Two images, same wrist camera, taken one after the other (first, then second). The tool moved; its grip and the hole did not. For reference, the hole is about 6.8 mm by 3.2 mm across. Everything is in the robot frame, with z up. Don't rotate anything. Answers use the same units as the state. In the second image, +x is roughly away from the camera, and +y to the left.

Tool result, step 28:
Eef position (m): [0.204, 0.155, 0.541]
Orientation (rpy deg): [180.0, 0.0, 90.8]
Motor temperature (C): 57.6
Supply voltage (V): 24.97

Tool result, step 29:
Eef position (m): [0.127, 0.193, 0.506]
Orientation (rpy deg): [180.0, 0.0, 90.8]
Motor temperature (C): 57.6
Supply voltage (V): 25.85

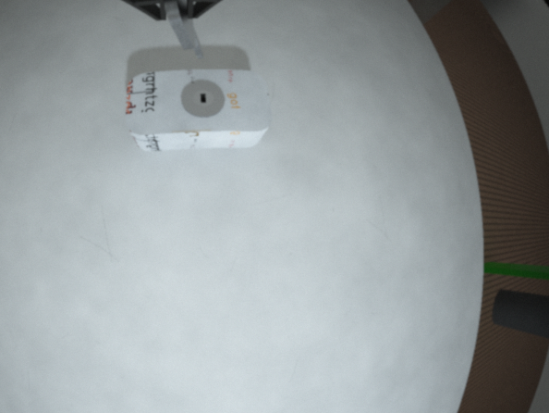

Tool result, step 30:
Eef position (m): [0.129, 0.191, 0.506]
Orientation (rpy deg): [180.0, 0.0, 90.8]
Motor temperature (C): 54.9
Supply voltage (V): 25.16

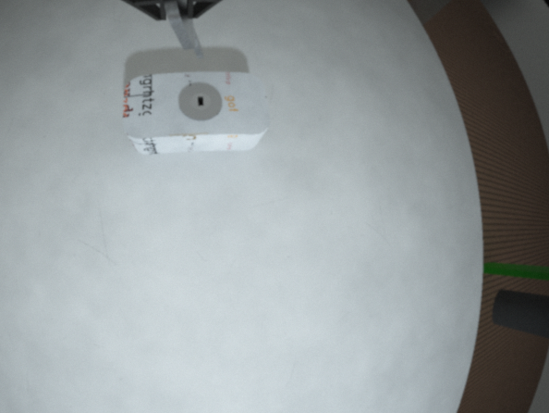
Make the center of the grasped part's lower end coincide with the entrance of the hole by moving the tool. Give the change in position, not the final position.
[0.000, -0.002, -0.043]
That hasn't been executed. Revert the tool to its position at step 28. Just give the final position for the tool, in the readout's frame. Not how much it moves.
[0.204, 0.155, 0.541]
